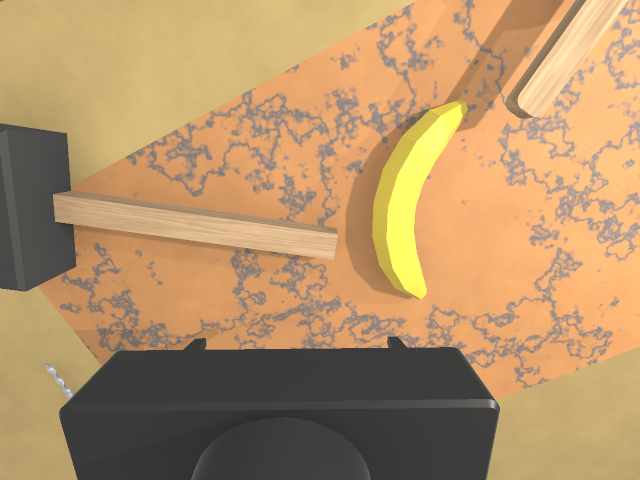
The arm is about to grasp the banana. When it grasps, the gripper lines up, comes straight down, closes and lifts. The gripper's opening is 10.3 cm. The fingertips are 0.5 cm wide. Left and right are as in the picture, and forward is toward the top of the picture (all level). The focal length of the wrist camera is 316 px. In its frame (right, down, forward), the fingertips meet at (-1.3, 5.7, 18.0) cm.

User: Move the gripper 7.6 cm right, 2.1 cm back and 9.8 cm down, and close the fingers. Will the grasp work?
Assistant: No.
